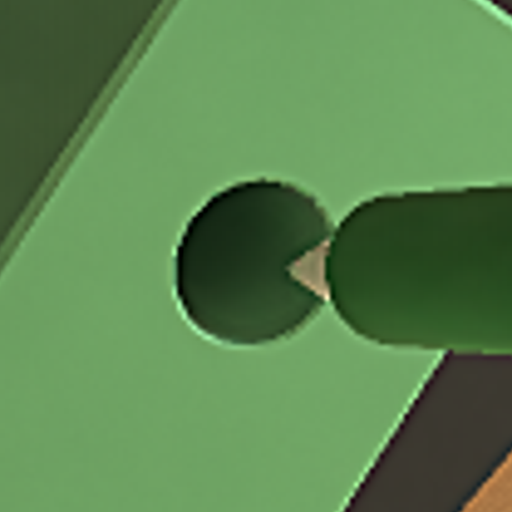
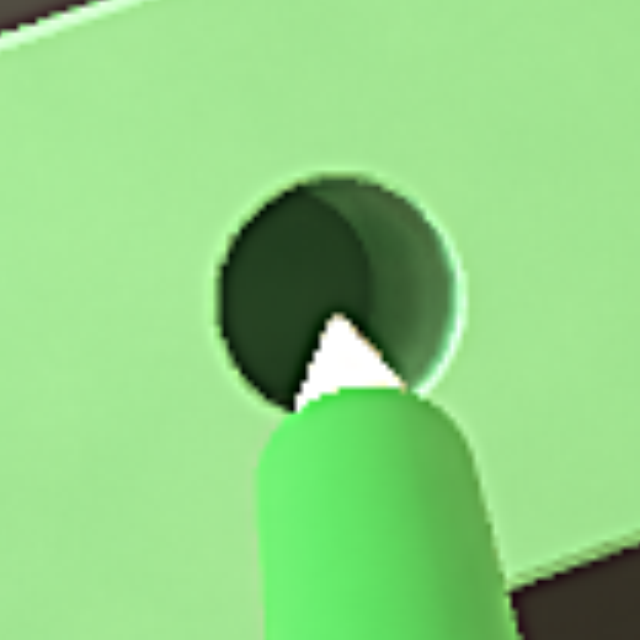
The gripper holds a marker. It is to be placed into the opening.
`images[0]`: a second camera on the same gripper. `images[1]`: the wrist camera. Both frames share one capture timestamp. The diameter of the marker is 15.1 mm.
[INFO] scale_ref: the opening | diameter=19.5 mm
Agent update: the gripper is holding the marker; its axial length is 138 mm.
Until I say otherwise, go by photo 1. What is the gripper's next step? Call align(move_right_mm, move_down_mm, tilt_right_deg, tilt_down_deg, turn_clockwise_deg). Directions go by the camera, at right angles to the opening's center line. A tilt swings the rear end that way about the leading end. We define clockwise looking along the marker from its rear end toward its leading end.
align(-0.4, 2.3, 5, 17, 0)
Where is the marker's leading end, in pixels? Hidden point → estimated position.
x=295, y=270
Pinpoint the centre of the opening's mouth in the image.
x=256, y=264
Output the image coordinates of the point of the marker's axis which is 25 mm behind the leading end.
x=366, y=270
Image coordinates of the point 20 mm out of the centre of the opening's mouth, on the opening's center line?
x=327, y=314
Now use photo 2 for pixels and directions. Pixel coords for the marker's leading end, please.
x=338, y=327
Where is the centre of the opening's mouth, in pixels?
x=339, y=301
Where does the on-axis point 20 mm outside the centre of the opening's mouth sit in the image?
x=377, y=307
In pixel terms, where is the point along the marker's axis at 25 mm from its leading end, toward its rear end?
x=357, y=439
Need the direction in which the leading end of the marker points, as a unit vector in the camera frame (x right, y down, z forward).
[0.00, -0.41, 0.91]
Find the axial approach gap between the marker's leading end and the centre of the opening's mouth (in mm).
10.6
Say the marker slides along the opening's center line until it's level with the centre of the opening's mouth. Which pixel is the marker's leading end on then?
x=319, y=323
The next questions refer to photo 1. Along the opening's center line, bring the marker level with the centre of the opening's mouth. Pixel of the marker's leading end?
x=258, y=244
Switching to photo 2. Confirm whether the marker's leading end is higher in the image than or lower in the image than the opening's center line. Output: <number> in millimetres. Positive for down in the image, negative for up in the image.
1.7
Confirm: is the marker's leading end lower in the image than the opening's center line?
yes
